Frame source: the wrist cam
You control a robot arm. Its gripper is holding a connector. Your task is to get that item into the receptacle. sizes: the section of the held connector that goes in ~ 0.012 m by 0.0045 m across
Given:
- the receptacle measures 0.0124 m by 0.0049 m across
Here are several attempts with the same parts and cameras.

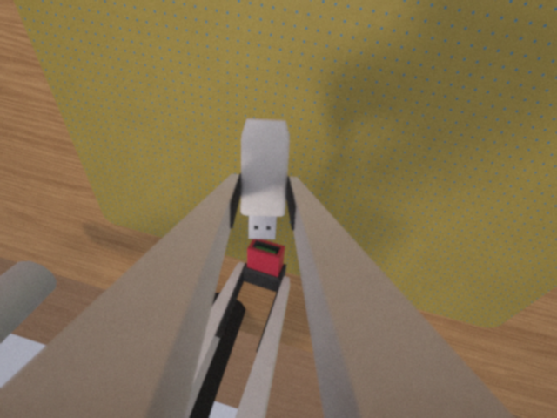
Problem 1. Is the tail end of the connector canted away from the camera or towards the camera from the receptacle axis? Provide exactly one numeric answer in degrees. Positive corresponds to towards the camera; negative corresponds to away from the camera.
-17

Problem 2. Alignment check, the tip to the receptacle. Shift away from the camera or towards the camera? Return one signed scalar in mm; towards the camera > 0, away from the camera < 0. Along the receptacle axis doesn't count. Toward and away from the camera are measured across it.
1
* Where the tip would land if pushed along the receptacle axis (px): [261, 245]
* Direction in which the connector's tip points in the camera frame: [-0.06, 0.92, 0.38]
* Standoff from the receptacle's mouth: 6 mm

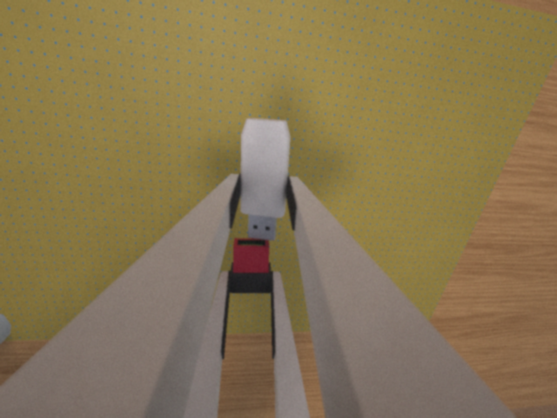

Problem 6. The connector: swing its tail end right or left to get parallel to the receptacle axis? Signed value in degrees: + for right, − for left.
0

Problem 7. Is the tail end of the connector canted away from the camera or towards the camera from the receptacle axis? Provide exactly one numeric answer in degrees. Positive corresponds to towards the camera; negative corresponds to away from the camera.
0

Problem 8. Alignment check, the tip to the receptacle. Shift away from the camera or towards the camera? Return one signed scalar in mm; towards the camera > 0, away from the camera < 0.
2
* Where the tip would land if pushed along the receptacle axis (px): [262, 240]
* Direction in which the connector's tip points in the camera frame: [-0.06, 0.92, 0.38]
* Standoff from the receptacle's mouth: 2 mm

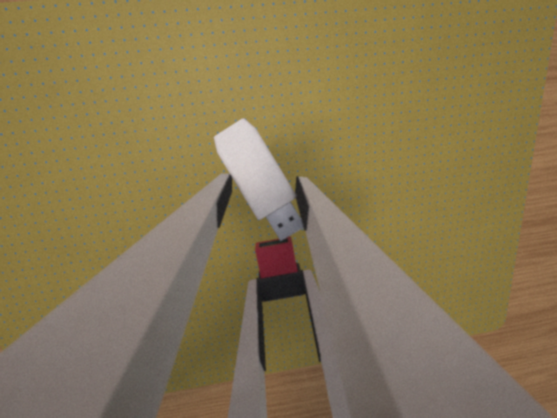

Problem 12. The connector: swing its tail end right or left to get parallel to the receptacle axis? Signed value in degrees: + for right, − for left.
21

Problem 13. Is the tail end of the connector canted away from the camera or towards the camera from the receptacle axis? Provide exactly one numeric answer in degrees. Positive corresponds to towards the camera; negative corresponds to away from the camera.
-14
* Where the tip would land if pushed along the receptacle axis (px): [294, 239]
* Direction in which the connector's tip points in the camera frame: [0.52, 0.85, 0.01]
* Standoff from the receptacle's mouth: 3 mm

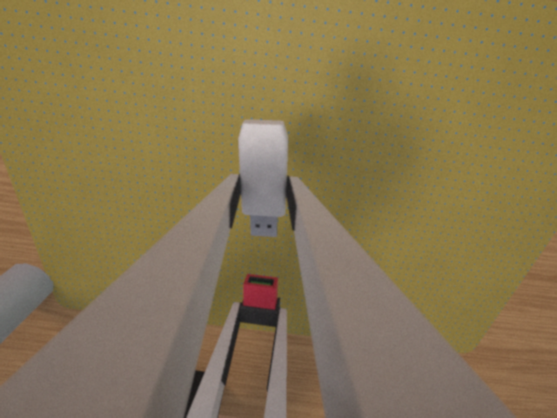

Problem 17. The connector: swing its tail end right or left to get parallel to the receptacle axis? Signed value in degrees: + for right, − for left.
1

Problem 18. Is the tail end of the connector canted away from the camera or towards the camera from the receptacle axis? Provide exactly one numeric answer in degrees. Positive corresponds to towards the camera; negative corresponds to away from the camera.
5

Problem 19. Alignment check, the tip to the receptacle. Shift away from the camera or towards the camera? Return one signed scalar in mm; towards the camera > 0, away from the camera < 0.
4
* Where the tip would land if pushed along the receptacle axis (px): [263, 274]
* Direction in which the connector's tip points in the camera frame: [-0.02, 0.86, 0.50]
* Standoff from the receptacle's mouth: 23 mm

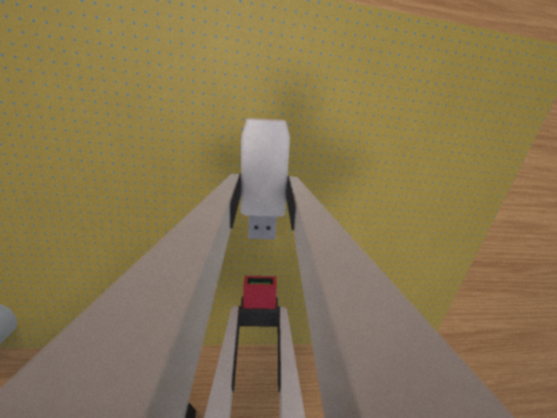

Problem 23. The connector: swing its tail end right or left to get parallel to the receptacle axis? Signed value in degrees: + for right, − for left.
0

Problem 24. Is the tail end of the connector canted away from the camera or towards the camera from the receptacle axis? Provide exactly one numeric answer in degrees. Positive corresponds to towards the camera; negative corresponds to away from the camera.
0

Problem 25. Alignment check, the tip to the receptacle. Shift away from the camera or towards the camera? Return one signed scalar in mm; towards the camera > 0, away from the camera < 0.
0
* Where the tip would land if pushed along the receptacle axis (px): [260, 280]
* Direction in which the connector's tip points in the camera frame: [-0.06, 0.92, 0.38]
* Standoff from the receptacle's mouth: 24 mm

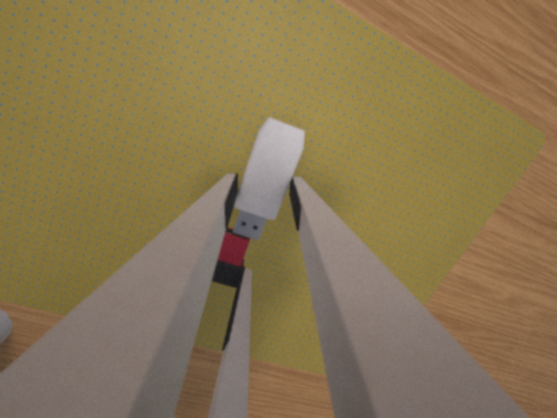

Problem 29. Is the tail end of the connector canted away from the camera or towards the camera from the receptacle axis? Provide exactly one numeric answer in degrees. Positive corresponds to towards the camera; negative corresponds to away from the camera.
4

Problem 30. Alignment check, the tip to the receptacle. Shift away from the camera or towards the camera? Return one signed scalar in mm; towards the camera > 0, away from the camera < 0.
0
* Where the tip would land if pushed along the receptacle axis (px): [245, 236]
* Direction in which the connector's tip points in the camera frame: [-0.35, 0.88, 0.33]
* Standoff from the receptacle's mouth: 1 mm

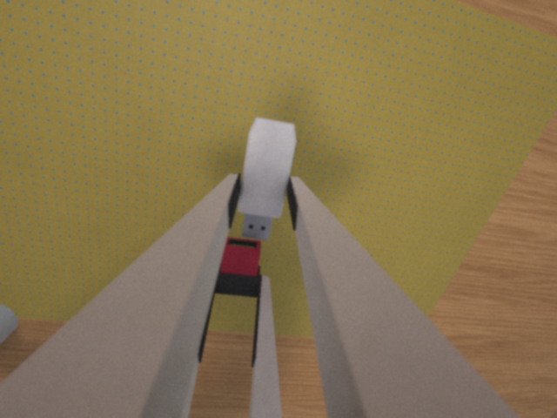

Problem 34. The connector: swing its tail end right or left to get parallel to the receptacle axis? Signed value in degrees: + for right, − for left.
-2

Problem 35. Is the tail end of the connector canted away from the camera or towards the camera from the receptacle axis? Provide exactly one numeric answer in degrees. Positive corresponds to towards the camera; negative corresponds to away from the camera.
-1

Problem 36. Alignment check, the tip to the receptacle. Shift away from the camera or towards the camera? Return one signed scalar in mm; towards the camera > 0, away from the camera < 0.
6
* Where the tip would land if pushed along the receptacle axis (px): [255, 237]
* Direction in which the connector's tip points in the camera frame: [-0.18, 0.92, 0.35]
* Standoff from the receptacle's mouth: 0 mm

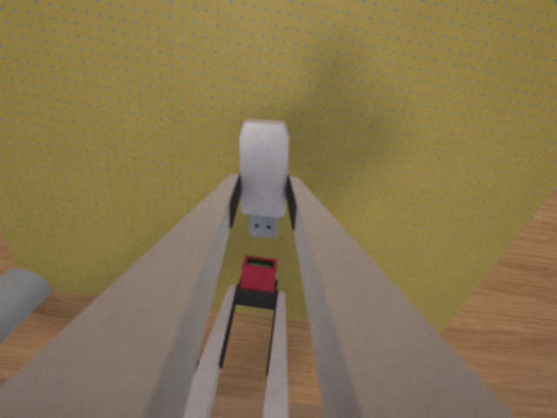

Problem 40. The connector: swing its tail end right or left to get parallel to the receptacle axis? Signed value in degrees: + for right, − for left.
5

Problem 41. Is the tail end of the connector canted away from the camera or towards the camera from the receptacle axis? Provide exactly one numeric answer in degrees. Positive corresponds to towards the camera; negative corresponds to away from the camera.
0

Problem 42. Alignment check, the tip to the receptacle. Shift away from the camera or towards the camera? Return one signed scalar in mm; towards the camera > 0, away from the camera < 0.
6
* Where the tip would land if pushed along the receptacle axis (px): [261, 254]
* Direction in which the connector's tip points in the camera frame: [-0.03, 0.88, 0.48]
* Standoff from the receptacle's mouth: 12 mm
